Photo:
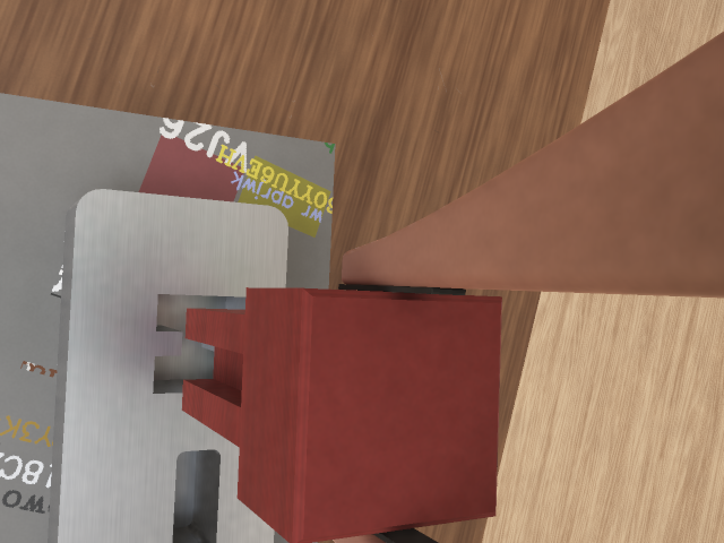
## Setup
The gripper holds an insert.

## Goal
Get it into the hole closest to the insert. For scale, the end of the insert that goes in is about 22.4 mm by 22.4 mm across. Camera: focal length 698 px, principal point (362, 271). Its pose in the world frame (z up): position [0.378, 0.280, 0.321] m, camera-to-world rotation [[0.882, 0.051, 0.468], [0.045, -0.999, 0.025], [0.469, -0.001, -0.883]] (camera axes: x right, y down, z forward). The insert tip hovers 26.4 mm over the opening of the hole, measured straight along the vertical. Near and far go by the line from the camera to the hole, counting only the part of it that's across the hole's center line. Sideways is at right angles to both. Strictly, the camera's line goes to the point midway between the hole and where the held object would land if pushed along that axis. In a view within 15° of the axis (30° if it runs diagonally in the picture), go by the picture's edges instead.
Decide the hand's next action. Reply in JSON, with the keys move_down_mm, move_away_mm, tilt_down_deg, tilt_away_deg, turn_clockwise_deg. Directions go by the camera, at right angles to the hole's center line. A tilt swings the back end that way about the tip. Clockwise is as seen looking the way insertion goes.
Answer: {"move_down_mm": -1.1, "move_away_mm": 0.2, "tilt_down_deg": 1, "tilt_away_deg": 0, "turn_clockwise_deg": 0}
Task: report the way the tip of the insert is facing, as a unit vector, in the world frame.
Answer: [0.00, -0.02, -1.00]
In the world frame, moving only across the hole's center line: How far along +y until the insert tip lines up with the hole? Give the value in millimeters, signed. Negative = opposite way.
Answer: +0.9
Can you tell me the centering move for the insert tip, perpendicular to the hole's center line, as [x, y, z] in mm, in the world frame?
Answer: [0.5, 0.9, 0.0]
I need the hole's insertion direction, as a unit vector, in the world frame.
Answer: [0.00, 0.00, -1.00]
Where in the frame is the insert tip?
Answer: (233, 358)
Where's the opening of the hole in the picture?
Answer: (204, 343)
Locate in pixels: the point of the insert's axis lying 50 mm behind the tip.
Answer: (326, 386)
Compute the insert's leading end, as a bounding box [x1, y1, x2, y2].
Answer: [182, 308, 281, 409]
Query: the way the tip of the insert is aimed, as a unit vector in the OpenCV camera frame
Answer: [-0.47, 0.02, 0.88]
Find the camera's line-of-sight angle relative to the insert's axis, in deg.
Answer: 19°
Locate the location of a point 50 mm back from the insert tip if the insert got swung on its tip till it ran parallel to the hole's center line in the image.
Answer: (326, 391)
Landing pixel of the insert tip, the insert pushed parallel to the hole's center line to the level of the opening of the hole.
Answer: (202, 347)
